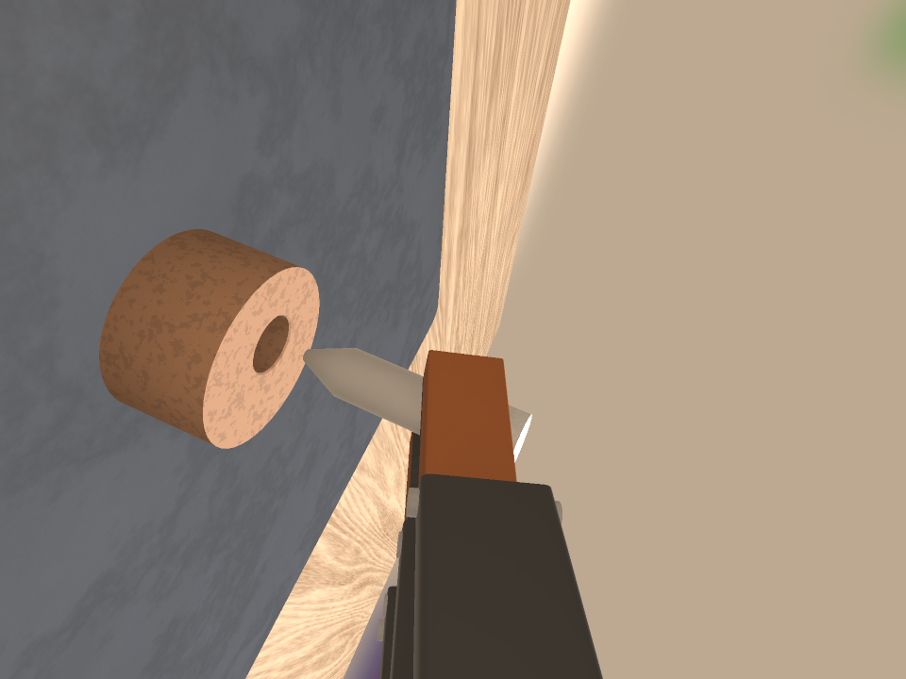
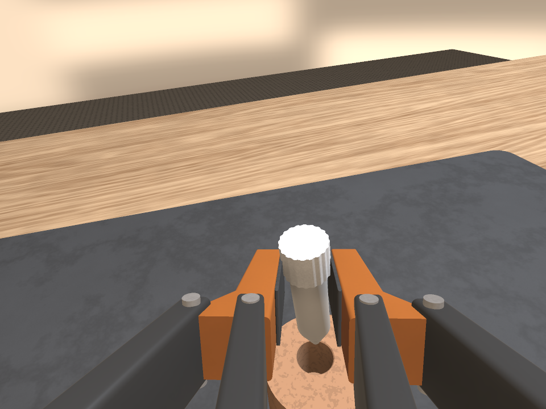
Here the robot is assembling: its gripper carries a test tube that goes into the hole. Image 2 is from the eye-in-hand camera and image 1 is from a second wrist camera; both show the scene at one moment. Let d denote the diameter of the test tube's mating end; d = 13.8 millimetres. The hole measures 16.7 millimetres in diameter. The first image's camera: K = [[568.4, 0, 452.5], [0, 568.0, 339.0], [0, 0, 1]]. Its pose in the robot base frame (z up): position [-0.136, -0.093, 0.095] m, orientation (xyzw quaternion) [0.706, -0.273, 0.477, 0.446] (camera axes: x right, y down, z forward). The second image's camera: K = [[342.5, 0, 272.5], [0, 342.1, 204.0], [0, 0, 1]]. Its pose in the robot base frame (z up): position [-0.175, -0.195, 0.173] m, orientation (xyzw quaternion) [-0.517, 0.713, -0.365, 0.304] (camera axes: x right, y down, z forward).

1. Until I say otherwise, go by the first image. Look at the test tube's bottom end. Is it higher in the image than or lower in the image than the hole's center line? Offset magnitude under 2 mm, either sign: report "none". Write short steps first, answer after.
Tip at [306, 355], hole at [272, 344]
Gap along the axis ≈ 9.4 mm
Pushed straight in, it lands at [276, 342]
Its miss has a component of 3.7 px up in the image
Scale that way ≈ 3.75 px/mm
Offset = 3.7 / 3.75 = 1.0 mm
Answer: none

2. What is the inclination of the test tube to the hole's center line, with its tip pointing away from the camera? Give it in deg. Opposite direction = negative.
6

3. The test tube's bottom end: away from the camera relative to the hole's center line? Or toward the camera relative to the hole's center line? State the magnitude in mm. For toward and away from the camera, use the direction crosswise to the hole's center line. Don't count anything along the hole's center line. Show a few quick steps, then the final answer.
The first image: tip at [306, 355], hole at [272, 344]
The second image: tip at [315, 340], hole at [314, 356]
Let g be the gap along the axis, d the offset away from the first image's camera, and s the offset downward in the first image
s ≈ -1.0 mm
In the first image it looks 9.0 mm out along the axis: 0.91 g + 0.41 d = 9.0
In the second image it looks 0.2 mm across the axis (right is positive): 0.75 d + 0.66 s = 0.2
Solving: g = 9.4 mm, d = 1.1 mm
Answer: 1.1 mm away
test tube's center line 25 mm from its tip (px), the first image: [387, 390]
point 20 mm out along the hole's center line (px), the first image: [339, 373]
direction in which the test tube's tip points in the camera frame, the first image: [-0.90, -0.36, 0.26]
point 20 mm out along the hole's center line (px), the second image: [315, 328]
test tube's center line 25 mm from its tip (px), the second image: [311, 306]
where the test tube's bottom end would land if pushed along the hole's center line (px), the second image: [315, 353]

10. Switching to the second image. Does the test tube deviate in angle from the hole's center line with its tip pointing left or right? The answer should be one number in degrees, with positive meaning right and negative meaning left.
4

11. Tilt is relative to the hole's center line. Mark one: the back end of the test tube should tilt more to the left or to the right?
right

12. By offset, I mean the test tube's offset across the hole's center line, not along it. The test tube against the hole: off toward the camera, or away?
away
